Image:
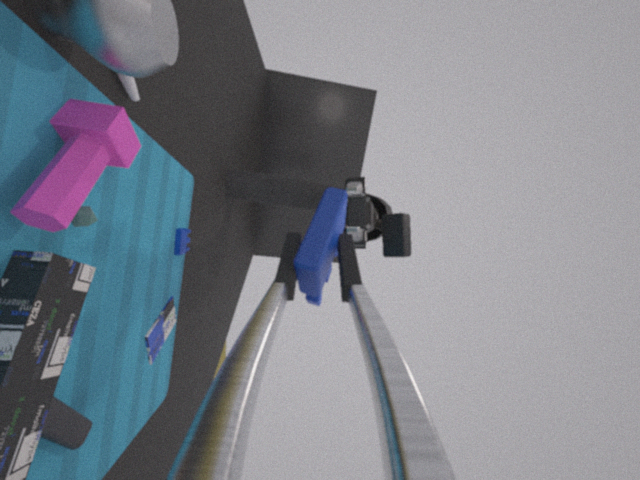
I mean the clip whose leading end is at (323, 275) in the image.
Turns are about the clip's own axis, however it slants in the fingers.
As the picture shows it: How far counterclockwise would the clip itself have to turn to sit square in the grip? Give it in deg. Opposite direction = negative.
+17

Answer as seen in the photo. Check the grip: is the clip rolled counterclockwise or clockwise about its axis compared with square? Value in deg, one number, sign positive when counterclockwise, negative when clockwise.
-17

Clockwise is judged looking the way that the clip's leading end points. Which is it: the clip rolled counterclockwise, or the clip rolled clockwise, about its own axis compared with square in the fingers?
Clockwise

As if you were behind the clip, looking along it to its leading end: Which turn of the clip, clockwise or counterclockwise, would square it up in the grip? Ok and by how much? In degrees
Counterclockwise, 17 degrees

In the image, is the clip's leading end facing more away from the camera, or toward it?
Away
